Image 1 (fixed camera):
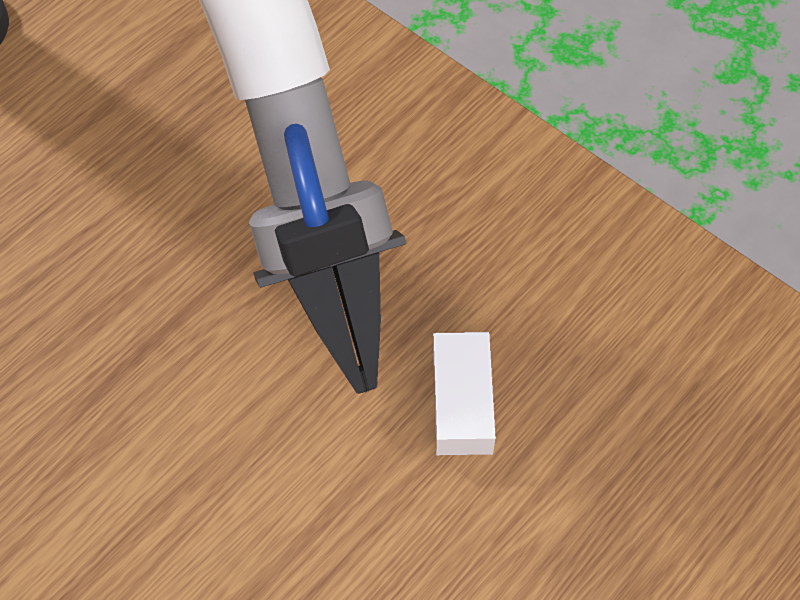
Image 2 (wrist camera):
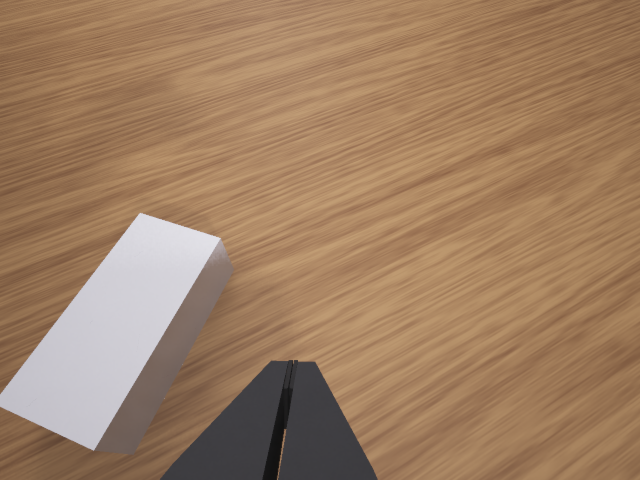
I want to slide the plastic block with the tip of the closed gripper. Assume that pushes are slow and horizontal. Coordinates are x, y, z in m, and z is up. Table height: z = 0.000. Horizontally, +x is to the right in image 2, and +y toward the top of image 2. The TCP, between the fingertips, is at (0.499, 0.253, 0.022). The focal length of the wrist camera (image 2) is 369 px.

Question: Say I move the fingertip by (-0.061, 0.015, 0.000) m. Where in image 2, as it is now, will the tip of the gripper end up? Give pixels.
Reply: (115, 334)

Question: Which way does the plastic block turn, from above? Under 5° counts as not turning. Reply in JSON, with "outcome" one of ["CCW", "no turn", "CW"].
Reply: {"outcome": "CW"}
